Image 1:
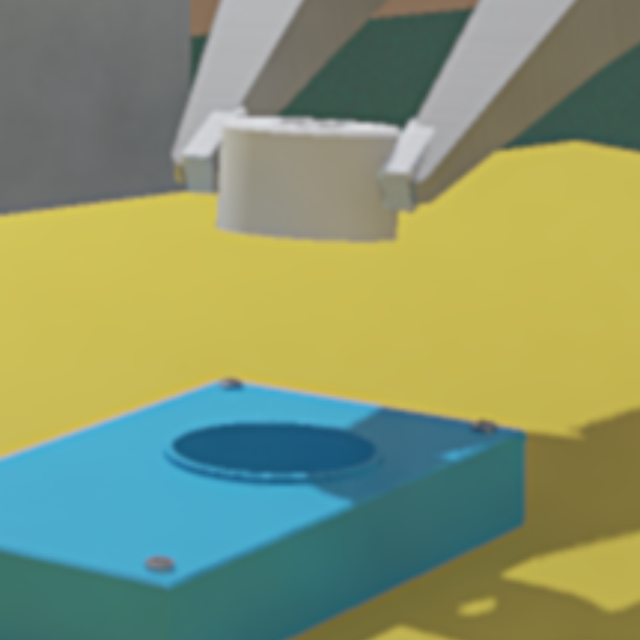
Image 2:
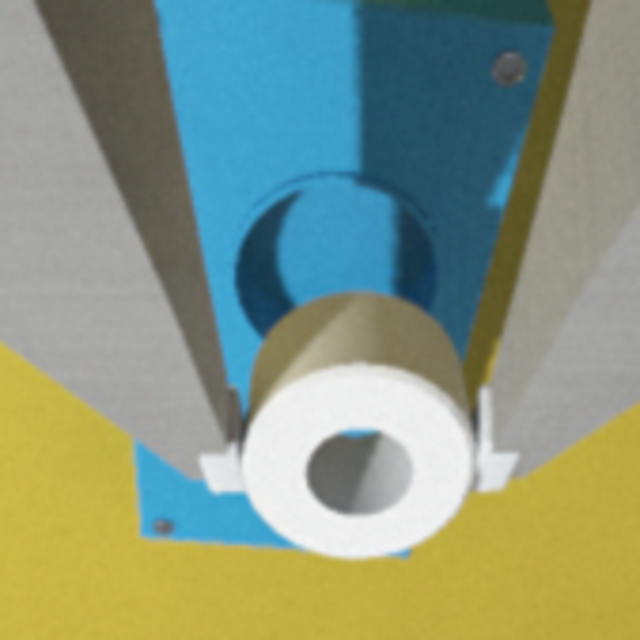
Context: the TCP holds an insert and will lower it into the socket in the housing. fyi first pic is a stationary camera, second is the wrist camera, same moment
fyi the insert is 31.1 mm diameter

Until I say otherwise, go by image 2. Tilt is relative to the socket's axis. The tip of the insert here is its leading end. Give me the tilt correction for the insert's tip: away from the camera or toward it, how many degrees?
Toward the camera, 7°
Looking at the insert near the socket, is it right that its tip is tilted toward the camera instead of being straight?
No
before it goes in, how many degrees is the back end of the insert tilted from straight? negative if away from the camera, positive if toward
+7°
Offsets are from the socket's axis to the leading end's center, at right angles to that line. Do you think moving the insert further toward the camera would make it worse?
Yes
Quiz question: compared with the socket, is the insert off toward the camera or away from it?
Toward it
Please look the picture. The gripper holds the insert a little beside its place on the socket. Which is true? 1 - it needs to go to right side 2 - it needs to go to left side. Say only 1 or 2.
2
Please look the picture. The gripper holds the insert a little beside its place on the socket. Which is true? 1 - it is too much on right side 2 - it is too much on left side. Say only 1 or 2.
1
